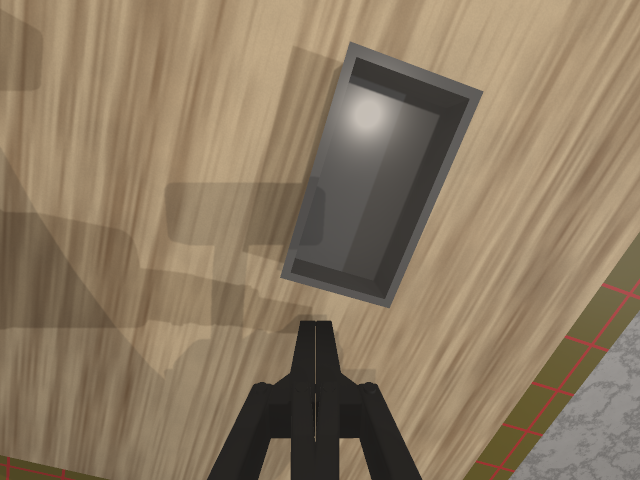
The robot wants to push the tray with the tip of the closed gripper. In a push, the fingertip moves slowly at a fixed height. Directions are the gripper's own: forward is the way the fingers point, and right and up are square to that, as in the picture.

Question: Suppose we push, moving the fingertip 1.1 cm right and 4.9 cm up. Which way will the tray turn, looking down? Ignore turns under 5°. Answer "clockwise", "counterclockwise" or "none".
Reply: none
